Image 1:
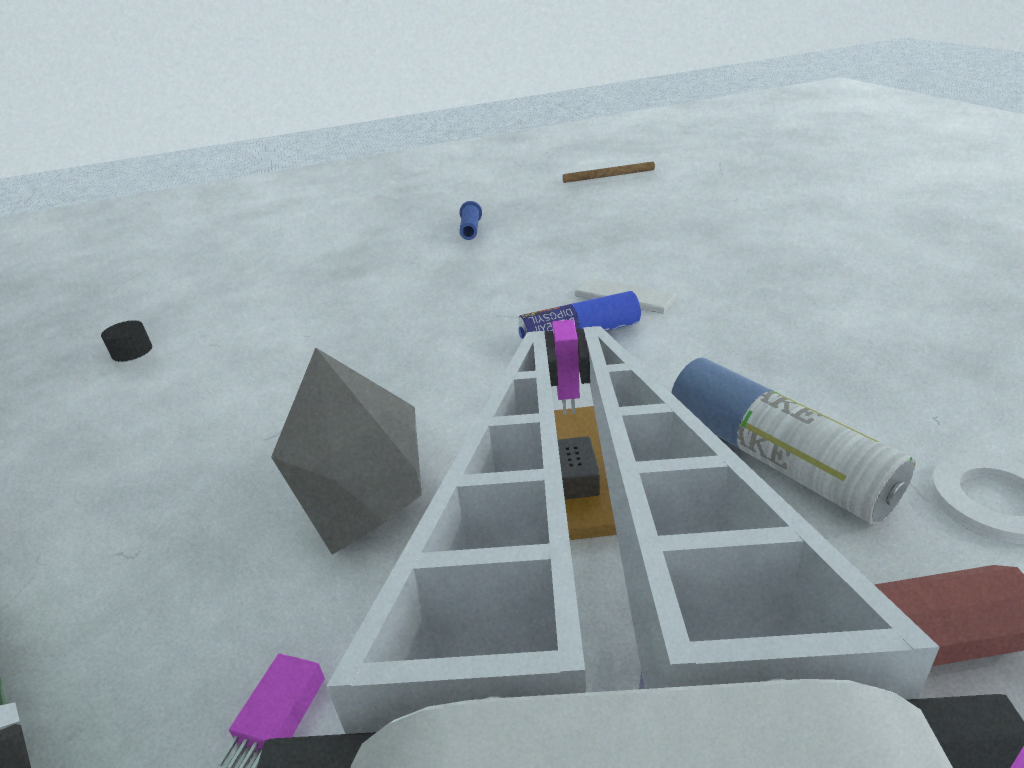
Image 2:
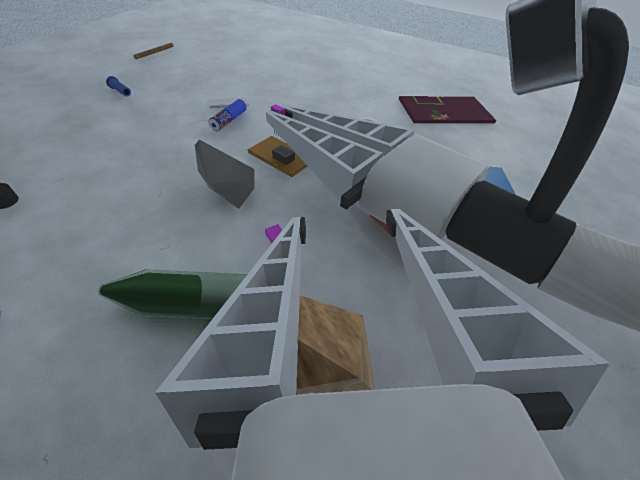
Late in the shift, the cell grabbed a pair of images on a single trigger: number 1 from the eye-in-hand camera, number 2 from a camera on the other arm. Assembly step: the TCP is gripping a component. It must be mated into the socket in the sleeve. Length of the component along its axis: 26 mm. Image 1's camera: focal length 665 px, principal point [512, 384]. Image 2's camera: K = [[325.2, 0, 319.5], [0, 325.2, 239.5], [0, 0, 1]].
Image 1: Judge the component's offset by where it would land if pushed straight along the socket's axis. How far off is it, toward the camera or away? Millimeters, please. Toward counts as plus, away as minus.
-5 mm

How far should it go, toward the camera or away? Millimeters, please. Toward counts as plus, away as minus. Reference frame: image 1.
+5 mm

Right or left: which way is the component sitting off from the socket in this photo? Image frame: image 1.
left

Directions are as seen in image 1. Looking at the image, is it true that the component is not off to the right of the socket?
Yes

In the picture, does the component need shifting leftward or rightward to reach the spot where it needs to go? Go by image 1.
It needs shifting rightward.
